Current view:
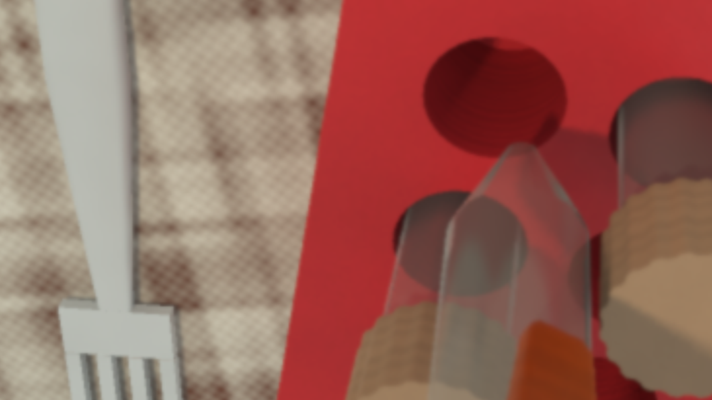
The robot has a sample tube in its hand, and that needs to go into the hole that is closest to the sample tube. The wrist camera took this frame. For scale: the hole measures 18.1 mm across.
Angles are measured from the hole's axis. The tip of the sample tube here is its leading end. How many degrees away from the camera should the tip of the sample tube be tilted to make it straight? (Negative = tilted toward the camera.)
5°
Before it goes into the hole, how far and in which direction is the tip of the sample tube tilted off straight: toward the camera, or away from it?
5° toward the camera
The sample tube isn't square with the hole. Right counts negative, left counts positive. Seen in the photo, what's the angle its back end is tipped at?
-3°
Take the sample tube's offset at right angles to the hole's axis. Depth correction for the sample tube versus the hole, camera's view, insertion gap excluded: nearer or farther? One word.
nearer
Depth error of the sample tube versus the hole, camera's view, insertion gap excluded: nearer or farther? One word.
farther
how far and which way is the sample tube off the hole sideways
4 mm right
